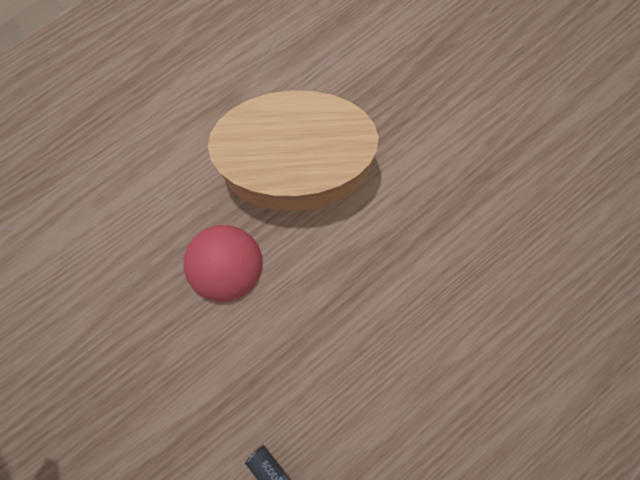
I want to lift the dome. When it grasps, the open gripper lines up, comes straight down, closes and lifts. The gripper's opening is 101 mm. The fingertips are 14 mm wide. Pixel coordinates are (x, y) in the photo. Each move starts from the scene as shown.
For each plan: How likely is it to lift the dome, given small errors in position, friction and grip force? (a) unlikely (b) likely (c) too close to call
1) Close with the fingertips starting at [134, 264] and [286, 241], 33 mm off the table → a
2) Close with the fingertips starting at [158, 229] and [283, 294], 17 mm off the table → c
